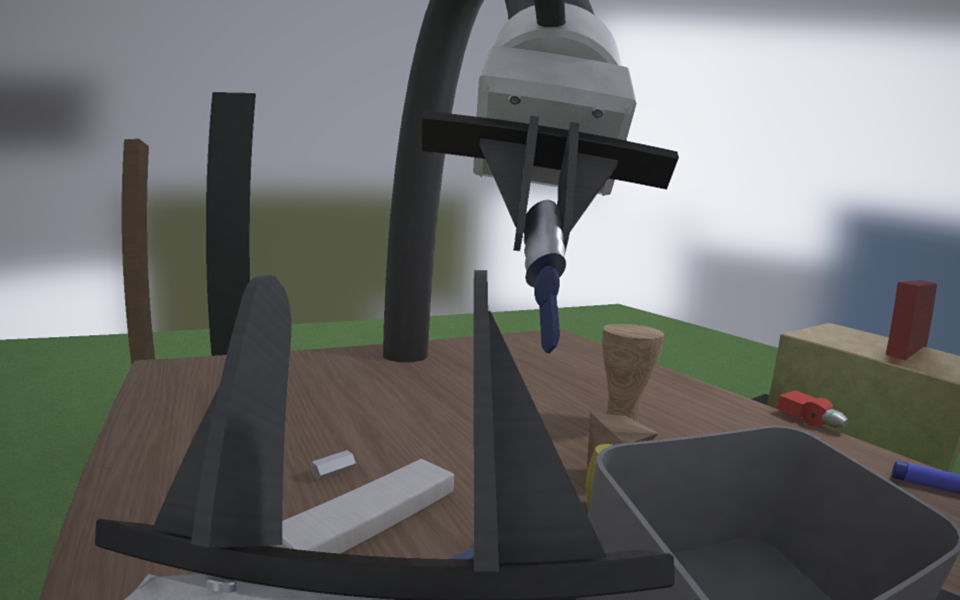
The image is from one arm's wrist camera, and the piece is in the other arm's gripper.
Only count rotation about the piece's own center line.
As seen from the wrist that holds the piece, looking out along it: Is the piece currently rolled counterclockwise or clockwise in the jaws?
counterclockwise
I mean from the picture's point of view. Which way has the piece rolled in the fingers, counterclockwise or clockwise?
clockwise
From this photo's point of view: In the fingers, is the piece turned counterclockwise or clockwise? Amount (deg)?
clockwise, 19 degrees
